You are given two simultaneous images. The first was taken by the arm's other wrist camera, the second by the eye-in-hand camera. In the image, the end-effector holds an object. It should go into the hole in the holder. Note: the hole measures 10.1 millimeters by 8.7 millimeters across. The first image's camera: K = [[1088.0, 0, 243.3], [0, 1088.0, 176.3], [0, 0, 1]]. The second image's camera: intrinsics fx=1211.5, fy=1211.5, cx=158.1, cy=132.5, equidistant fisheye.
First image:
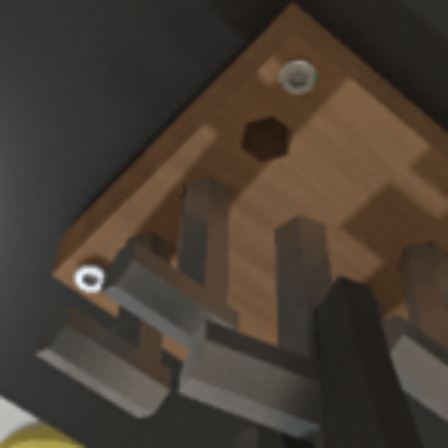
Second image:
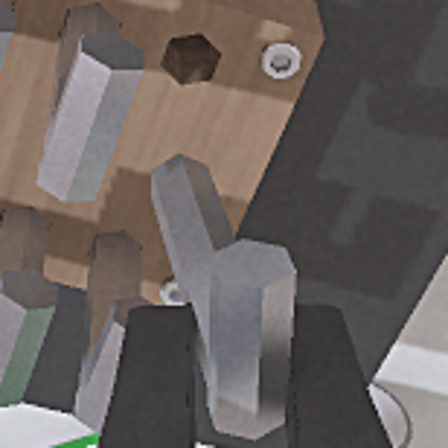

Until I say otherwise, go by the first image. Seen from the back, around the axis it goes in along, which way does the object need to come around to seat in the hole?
Clockwise

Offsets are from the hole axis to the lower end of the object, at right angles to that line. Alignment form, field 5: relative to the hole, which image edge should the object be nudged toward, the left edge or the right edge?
Left edge

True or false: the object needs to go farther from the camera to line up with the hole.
False

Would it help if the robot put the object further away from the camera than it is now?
No

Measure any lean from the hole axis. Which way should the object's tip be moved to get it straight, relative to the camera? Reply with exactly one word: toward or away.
toward
